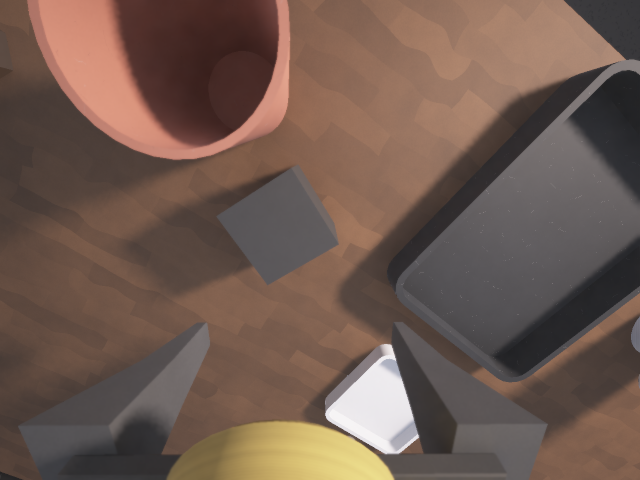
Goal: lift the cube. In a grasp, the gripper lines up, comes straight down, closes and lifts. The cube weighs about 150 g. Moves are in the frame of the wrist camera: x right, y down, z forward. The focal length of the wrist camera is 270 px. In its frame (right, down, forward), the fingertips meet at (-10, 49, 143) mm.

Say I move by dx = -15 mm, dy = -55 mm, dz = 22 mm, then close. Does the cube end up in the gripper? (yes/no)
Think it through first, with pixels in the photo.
Open fingertips: (198, 230) and (357, 230)
Their height above the table: 58 mm
Way in: clear.
Between the pads: nothing. They close 3 mm short of it.
Answer: no

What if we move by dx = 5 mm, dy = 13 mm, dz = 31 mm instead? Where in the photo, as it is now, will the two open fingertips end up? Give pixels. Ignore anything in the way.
(236, 336) and (387, 336)

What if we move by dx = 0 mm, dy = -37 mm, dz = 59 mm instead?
(240, 256) and (370, 256)

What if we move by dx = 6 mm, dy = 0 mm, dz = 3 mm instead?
(221, 330) and (401, 330)

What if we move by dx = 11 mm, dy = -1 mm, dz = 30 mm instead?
(245, 315) and (396, 315)

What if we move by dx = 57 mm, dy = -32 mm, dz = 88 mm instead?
(318, 260) and (431, 260)

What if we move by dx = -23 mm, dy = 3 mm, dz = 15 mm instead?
(179, 329) and (346, 328)

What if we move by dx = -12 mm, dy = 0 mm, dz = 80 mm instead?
(234, 299) and (351, 299)

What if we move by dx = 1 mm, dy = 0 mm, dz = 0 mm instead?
(210, 333) and (393, 332)
